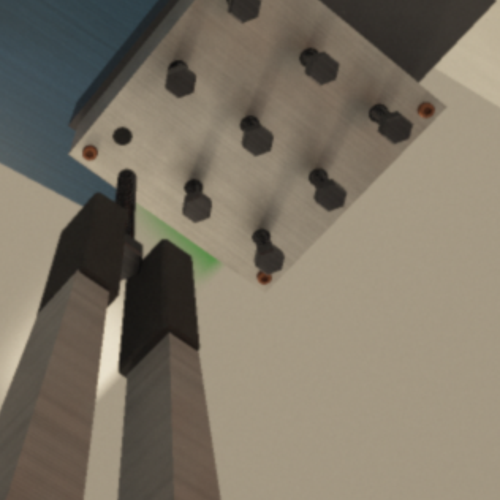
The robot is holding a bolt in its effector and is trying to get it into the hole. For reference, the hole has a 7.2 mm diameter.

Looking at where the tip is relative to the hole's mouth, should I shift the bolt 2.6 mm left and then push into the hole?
Yes. It's already straight, so go ahead.
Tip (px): (127, 177)
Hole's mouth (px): (122, 136)
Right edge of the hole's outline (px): (132, 137)
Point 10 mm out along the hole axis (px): (121, 148)
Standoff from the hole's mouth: 29.0 mm
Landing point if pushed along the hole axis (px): (129, 137)
